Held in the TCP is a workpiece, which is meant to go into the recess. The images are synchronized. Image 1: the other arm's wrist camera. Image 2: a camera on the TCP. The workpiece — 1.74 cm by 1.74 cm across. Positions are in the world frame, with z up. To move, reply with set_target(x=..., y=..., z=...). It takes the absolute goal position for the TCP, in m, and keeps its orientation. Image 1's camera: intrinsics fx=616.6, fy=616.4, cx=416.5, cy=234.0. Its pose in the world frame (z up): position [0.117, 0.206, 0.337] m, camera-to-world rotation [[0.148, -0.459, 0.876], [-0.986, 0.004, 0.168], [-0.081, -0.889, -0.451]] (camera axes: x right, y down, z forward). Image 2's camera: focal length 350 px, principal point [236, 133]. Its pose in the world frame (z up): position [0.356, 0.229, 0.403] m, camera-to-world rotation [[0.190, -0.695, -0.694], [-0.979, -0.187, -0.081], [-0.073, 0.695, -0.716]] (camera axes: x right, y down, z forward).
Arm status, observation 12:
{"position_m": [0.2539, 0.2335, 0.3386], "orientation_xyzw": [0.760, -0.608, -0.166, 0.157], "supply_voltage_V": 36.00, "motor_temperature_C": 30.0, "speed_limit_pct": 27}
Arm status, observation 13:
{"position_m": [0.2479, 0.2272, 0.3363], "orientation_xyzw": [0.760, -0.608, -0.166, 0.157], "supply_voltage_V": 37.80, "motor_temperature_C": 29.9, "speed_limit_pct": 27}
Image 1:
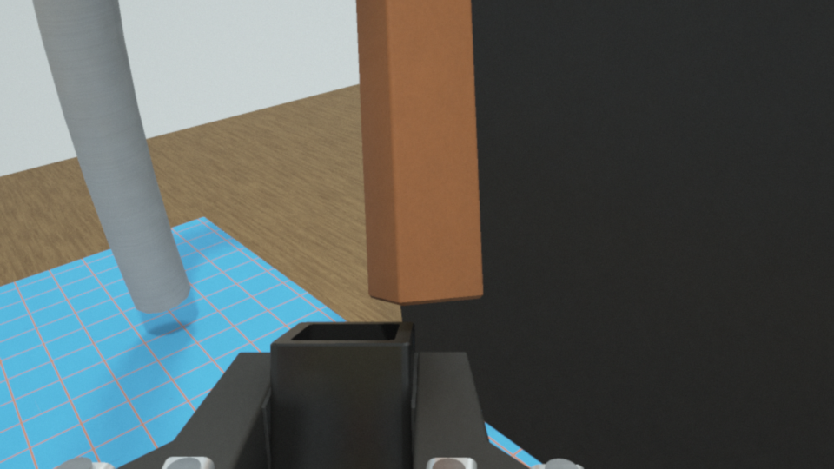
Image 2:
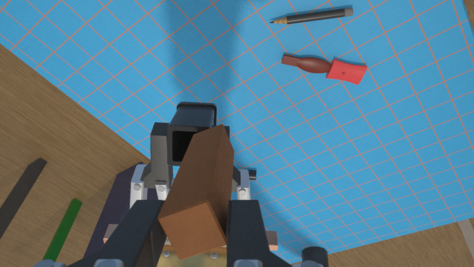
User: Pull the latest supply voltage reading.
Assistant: 37.80 V
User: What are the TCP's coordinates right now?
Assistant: [0.2479, 0.2272, 0.3363]
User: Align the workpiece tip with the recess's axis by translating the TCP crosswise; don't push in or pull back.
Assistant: set_target(x=0.2416, y=0.2405, z=0.3394)
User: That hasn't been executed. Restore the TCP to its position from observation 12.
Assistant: set_target(x=0.2539, y=0.2335, z=0.3386)
